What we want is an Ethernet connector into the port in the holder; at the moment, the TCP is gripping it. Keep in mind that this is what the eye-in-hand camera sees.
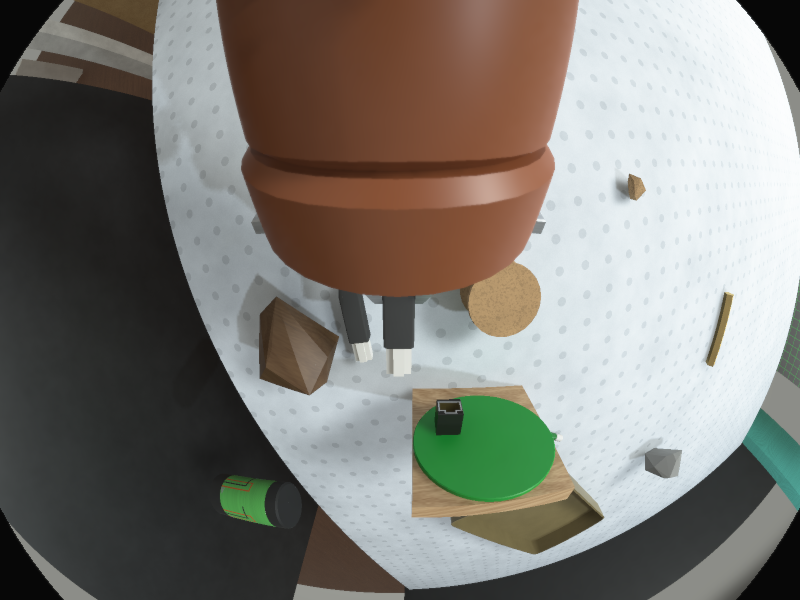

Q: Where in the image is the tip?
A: (398, 370)
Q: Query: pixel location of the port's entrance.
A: (449, 406)
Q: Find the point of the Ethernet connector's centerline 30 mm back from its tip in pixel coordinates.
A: (398, 312)
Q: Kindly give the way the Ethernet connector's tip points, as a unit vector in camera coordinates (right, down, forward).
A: [0.00, 0.95, 0.32]
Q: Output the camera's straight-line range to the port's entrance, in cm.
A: 17.0 cm
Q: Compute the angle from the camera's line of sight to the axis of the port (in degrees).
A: 50°
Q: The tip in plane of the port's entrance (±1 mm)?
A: no
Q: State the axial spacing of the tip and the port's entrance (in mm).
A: 34 mm
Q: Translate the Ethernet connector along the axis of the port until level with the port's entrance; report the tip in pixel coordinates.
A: (399, 421)
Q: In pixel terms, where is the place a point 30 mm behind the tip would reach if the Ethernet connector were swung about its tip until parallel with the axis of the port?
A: (398, 312)
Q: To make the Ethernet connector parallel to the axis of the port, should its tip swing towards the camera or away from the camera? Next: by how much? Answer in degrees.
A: 0°
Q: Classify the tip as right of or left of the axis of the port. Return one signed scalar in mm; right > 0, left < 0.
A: -28
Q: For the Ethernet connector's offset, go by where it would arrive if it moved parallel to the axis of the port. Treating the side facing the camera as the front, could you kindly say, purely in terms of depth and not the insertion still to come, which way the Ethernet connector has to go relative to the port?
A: Toward the back
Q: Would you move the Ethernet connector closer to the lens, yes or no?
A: No
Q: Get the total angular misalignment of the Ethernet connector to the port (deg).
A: 0°
